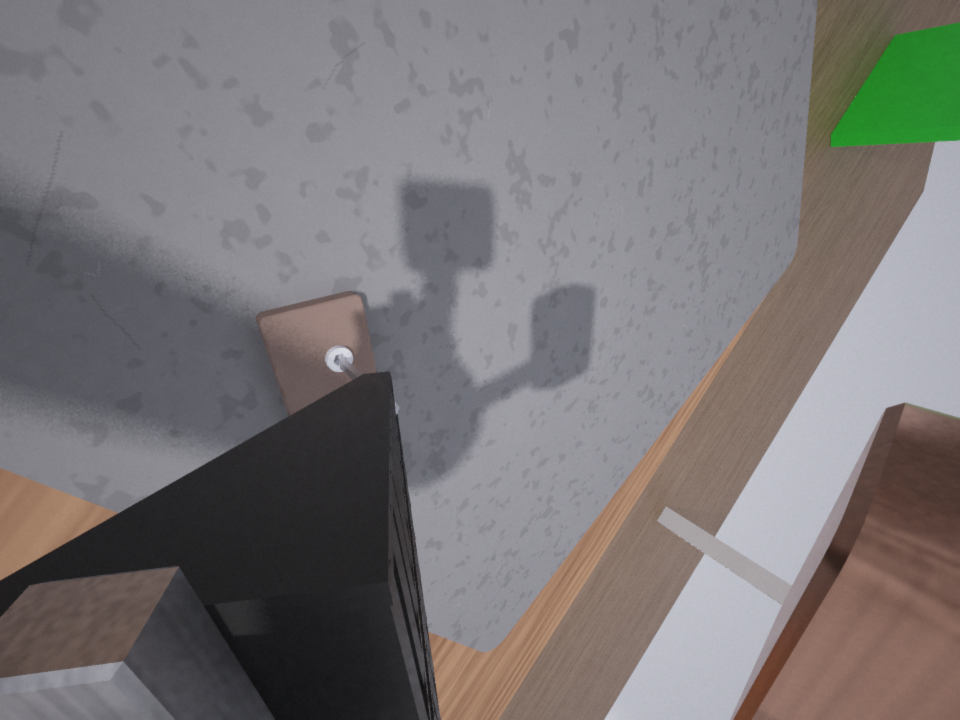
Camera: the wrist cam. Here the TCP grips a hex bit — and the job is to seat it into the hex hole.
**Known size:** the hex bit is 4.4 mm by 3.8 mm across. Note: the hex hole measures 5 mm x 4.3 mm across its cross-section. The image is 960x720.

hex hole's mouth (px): [340, 359]
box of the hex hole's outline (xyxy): [334, 354, 346, 365]
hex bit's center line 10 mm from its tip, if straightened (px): [355, 375]
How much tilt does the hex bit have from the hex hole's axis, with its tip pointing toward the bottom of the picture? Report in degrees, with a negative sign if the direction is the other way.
2
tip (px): [345, 365]
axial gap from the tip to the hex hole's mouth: 5 mm
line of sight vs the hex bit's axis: 26°
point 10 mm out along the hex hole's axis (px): [350, 369]
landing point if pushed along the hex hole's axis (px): [340, 361]
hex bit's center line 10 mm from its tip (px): [354, 374]
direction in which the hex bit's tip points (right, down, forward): [-0.58, -0.30, 0.76]
